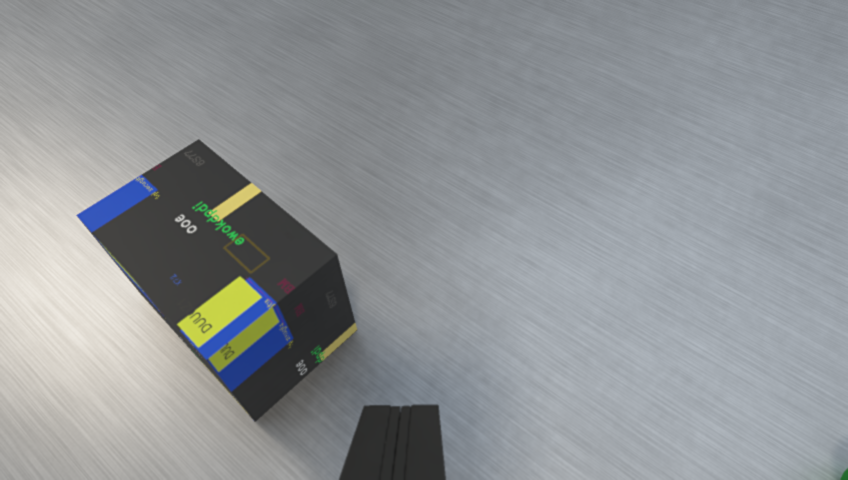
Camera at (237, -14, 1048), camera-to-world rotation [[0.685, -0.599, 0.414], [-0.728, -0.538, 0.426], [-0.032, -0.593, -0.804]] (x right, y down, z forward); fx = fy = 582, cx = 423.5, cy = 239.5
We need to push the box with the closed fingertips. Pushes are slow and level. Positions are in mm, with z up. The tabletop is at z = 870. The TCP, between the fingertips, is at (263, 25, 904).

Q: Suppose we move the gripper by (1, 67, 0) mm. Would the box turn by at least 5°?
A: No.
